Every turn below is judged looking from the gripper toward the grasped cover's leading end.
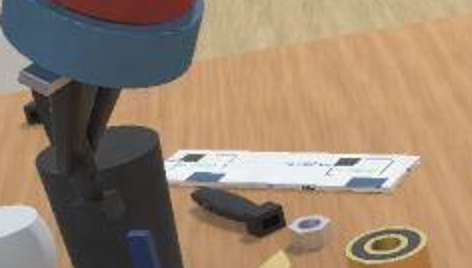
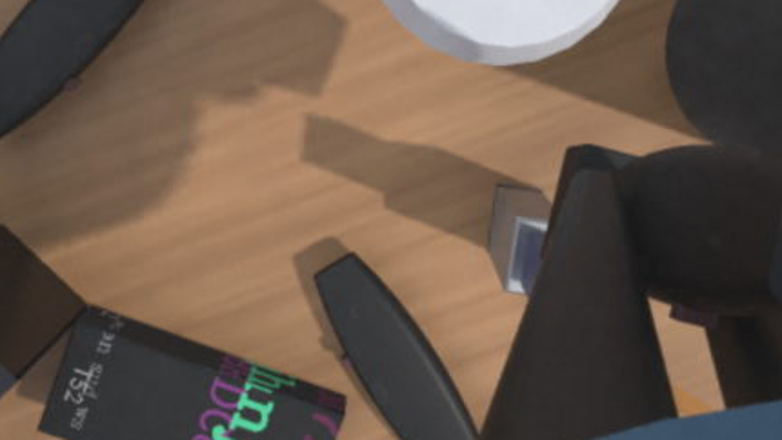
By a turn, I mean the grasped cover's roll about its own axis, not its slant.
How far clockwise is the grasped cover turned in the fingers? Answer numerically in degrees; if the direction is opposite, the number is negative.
+6.3
